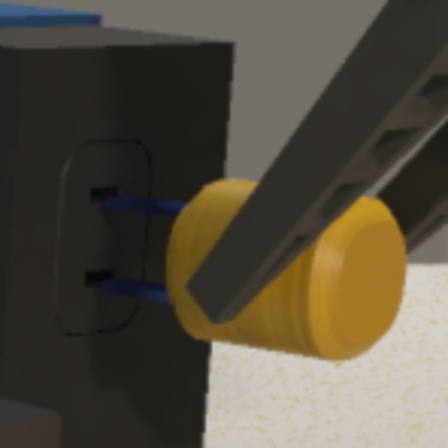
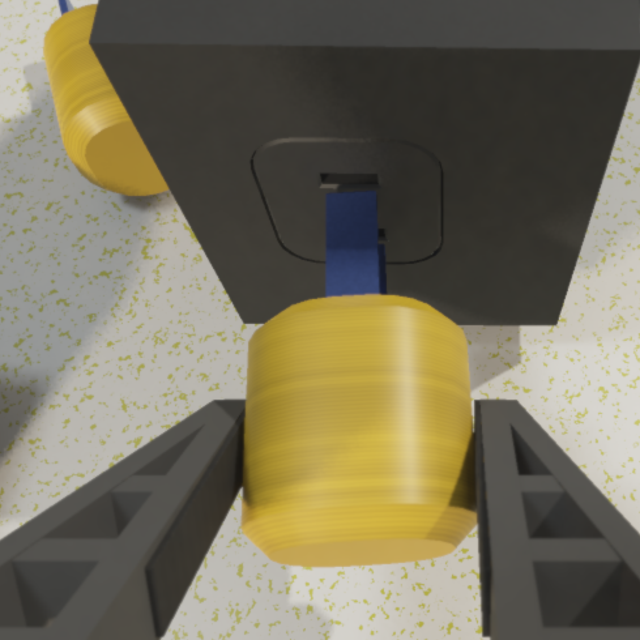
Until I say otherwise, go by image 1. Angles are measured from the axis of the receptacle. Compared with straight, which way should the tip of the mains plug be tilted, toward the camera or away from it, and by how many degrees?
Away from the camera, 4°
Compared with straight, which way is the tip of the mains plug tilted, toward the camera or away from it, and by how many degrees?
Toward the camera, 4°
